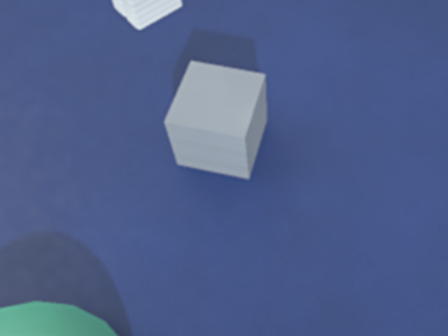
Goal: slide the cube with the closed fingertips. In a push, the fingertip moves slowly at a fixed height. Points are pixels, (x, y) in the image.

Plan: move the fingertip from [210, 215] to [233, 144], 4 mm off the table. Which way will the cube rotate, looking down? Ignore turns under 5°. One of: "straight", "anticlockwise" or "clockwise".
anticlockwise
